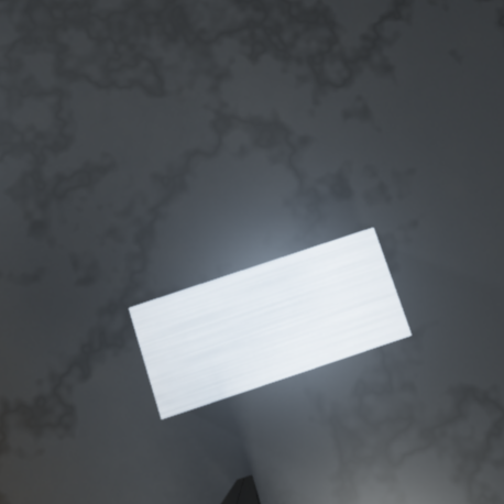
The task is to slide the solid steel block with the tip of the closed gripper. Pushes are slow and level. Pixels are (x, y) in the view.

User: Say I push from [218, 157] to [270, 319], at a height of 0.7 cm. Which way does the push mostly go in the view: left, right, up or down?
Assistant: down

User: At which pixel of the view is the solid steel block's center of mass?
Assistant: [270, 320]

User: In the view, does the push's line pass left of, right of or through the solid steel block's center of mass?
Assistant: Through it

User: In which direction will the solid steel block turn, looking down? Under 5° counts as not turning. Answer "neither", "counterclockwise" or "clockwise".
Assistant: neither
